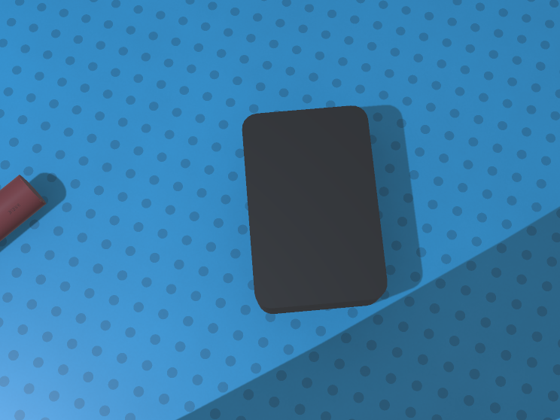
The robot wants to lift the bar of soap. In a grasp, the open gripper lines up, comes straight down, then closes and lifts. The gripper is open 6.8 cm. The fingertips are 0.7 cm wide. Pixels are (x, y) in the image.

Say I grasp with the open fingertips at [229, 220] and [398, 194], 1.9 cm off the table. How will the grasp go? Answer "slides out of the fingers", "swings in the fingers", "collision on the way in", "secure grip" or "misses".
secure grip
